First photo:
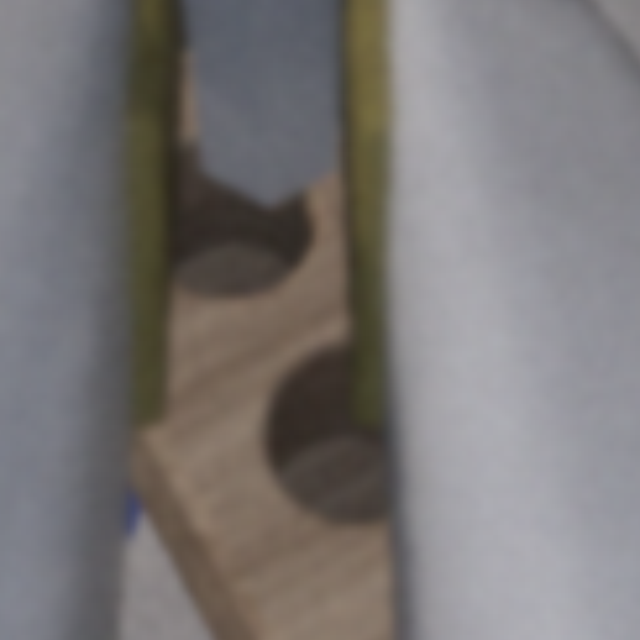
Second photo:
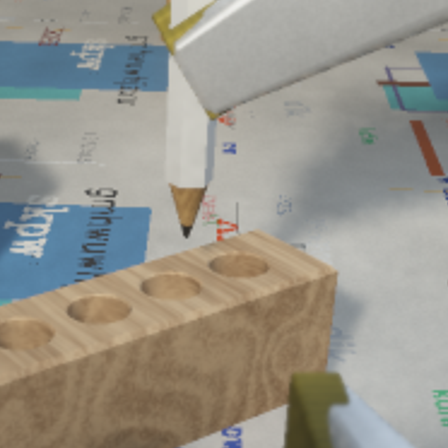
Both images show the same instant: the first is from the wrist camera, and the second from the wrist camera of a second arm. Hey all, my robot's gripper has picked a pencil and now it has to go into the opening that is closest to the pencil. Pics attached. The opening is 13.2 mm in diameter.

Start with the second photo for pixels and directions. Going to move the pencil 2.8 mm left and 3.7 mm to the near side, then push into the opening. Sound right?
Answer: Yes. It's already straight, so go ahead.
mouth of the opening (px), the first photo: (230, 214)
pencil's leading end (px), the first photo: (273, 208)
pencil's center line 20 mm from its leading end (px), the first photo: (268, 92)
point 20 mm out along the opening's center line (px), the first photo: (227, 105)
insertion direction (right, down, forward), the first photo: [-0.01, 0.47, 0.88]
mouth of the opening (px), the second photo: (171, 285)
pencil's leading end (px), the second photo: (186, 236)
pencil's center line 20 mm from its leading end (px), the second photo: (190, 147)
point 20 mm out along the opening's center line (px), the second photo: (174, 198)
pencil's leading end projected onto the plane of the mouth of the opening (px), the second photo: (184, 278)
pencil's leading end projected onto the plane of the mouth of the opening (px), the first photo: (273, 257)
